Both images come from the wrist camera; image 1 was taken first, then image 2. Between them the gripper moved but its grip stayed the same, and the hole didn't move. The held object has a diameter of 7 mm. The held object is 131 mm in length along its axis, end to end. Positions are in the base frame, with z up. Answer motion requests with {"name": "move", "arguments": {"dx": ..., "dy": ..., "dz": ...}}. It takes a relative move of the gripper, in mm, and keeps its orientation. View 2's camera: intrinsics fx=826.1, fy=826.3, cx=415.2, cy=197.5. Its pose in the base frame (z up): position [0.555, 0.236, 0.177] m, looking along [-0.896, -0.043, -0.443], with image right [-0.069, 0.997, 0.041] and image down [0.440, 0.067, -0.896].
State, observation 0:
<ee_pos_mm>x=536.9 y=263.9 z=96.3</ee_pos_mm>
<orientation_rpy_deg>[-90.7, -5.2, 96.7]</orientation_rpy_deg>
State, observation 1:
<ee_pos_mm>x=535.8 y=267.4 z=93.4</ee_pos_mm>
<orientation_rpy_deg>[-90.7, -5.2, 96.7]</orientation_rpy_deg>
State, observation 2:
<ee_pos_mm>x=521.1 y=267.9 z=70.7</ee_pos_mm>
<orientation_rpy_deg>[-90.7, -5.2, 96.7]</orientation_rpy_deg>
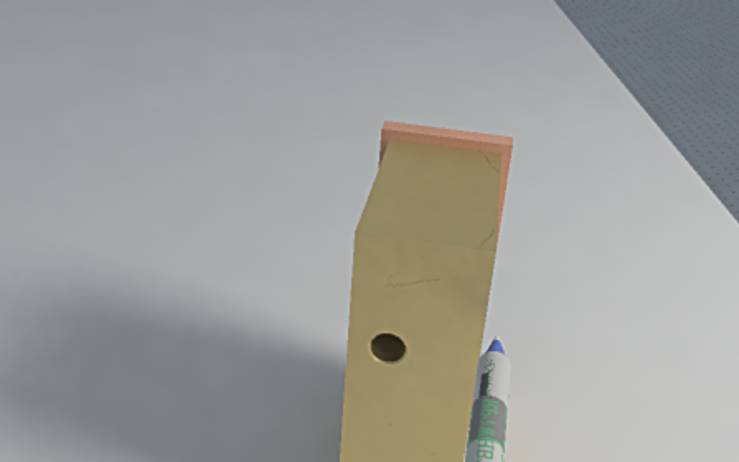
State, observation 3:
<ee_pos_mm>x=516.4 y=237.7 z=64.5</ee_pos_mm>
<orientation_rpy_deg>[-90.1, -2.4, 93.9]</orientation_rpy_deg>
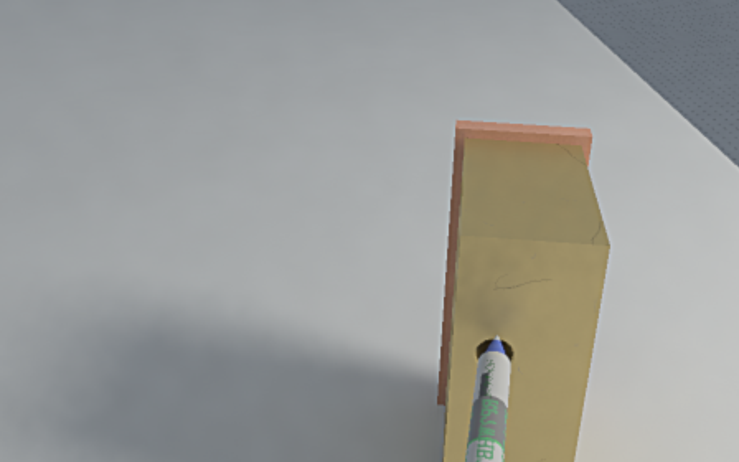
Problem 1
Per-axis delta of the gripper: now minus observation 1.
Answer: x=-19.4 y=-29.7 z=-28.9
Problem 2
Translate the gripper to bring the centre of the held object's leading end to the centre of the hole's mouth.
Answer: {"name": "move", "arguments": {"dx": -0.2, "dy": -0.2, "dz": -5.3}}
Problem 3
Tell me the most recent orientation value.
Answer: [-90.1, -2.4, 93.9]
